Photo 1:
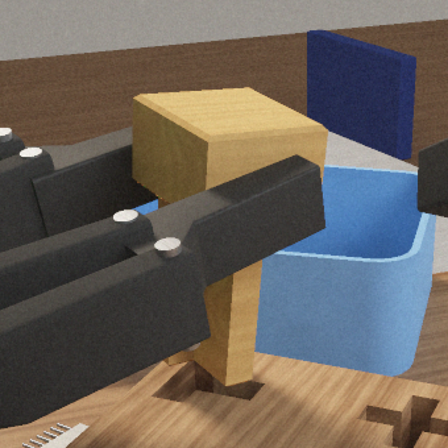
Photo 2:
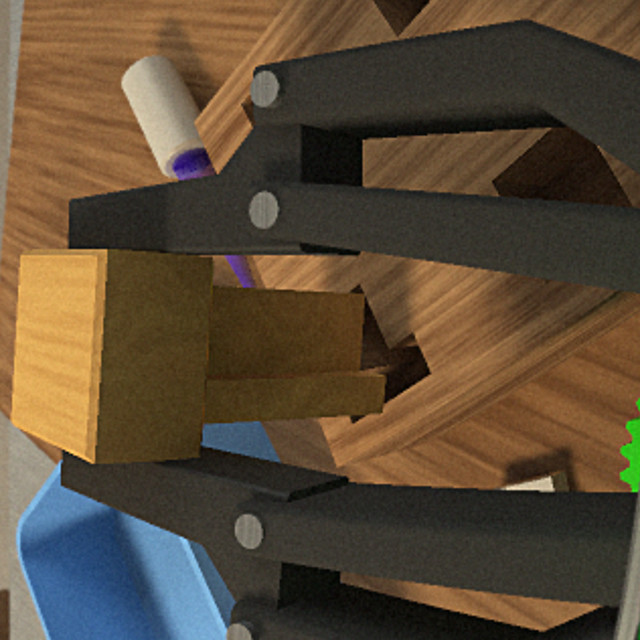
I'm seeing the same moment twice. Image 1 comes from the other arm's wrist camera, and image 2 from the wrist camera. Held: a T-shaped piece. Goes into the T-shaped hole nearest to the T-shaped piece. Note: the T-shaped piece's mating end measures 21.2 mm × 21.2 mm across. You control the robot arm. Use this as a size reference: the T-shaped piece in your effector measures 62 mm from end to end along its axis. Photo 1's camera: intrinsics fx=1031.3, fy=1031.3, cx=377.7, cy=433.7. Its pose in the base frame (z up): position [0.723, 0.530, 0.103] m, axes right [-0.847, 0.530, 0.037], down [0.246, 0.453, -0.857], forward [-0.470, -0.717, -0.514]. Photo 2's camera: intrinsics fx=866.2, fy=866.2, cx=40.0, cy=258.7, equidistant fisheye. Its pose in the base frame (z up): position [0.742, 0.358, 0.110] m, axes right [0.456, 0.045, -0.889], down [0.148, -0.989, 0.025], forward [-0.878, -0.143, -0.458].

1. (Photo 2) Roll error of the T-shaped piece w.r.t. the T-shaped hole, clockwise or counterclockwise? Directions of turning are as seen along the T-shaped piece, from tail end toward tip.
clockwise

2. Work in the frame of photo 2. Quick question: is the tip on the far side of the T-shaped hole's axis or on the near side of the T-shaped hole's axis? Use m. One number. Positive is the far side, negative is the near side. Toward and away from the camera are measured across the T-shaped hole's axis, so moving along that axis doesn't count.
0.0002

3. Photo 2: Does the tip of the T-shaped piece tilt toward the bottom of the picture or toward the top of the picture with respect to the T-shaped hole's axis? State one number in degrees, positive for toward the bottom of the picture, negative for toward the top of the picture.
5

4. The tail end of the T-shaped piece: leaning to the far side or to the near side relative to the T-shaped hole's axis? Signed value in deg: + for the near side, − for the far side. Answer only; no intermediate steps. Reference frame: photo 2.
-3

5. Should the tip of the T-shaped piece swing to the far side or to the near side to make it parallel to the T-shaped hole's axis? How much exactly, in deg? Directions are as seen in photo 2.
3 deg to the far side
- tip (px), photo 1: (214, 366)
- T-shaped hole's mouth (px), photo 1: (215, 383)
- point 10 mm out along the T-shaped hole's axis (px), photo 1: (213, 347)
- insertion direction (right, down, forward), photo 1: [-0.04, 0.86, 0.51]
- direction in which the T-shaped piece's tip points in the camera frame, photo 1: [-0.14, 0.84, 0.53]
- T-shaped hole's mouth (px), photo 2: (367, 346)
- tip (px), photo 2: (351, 349)
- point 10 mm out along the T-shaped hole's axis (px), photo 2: (332, 351)
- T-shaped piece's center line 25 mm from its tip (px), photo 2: (247, 349)
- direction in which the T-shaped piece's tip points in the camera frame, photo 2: [0.91, 0.06, 0.40]
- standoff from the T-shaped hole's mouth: 0.0047 m
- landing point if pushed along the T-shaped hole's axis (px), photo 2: (367, 347)
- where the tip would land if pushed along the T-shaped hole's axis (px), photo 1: (215, 383)

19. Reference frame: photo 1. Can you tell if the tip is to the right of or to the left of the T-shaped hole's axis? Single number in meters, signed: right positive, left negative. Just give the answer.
0.0001
